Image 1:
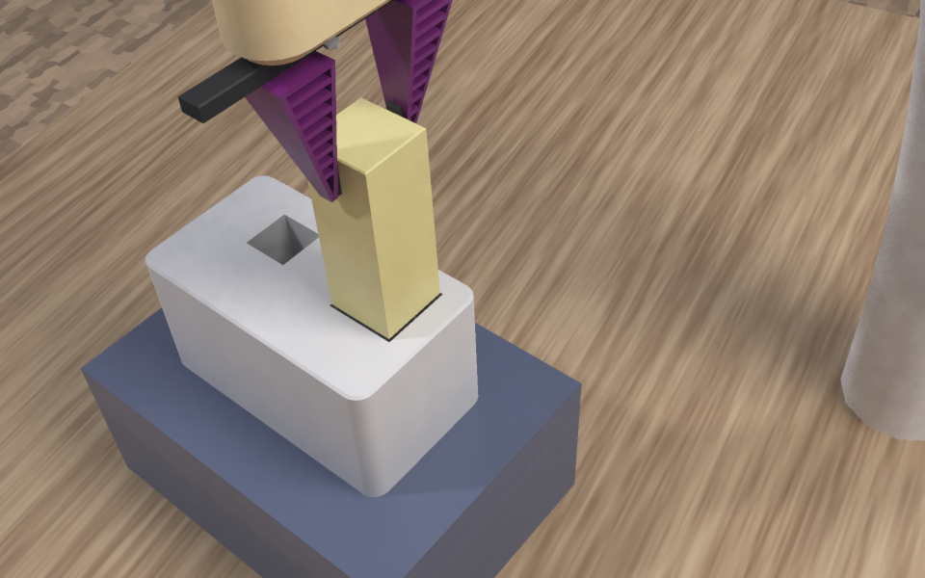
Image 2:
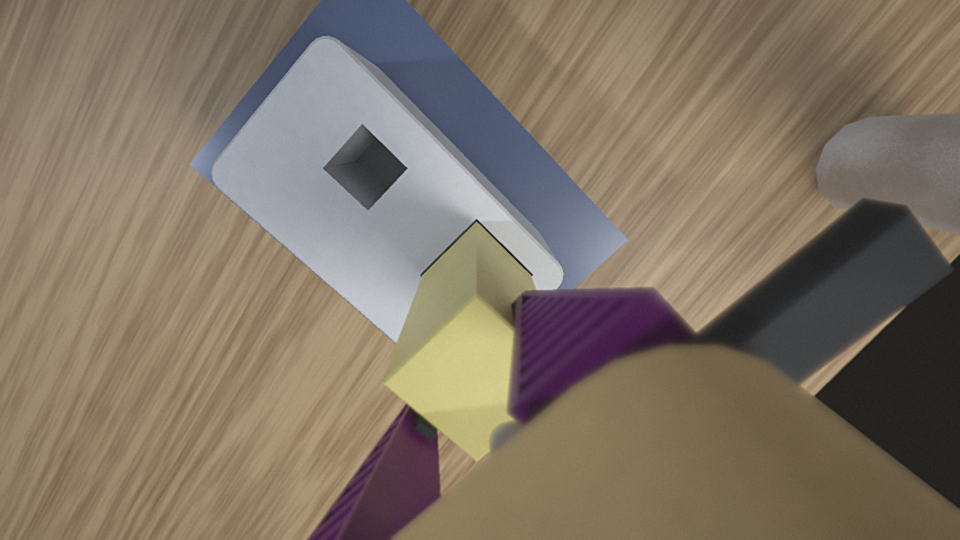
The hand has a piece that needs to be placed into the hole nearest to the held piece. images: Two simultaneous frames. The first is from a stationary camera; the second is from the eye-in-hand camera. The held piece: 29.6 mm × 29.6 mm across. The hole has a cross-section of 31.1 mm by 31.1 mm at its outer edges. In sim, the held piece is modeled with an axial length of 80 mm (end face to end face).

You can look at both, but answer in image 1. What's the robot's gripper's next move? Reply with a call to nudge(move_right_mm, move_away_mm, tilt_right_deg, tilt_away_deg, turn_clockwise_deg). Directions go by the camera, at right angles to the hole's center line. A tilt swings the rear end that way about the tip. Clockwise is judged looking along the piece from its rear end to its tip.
nudge(0.0, 0.0, 0, 0, 0)
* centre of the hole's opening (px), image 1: (386, 299)
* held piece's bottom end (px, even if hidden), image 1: (386, 299)
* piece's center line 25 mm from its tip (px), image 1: (379, 253)
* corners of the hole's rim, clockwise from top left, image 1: (329, 305), (383, 260), (443, 294), (389, 342)
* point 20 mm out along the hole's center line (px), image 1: (381, 263)
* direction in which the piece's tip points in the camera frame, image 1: [0.04, 0.69, 0.72]
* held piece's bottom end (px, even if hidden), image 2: (476, 275)
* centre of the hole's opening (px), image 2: (476, 274)
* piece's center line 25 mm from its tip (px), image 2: (476, 297)
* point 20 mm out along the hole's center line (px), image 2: (476, 291)
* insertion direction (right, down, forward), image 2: [0.00, -0.29, 0.96]
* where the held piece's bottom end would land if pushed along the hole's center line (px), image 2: (476, 274)
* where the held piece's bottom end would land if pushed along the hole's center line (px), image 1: (386, 299)

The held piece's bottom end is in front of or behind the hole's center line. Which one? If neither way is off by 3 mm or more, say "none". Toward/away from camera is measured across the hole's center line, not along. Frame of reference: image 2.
none
